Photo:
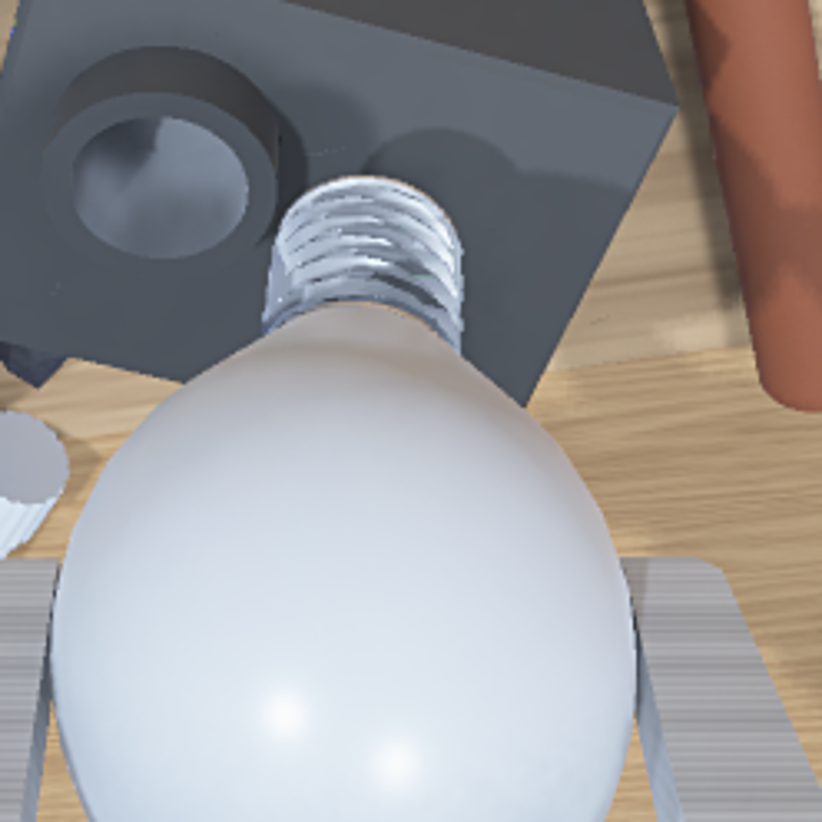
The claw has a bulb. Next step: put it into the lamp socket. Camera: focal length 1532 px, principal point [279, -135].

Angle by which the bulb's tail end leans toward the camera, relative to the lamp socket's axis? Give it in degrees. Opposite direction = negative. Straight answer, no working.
0

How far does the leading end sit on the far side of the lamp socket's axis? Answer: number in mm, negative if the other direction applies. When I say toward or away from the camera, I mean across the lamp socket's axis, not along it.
-4.4

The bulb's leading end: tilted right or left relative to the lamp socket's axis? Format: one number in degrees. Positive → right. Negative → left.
4

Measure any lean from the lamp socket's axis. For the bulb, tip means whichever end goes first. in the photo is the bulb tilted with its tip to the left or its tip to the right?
right

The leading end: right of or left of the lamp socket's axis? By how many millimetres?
19.9 mm right

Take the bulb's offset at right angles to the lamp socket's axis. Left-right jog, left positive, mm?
19.9 mm
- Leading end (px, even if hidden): [367, 244]
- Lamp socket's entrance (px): [158, 189]
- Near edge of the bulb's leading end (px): [374, 177]
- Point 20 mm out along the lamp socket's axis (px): [137, 338]
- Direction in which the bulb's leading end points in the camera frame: [0.10, -0.45, 0.89]
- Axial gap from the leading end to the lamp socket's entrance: 11.5 mm
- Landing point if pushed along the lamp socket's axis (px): [364, 164]
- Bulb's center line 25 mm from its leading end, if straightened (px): [377, 468]
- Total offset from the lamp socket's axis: 20.4 mm
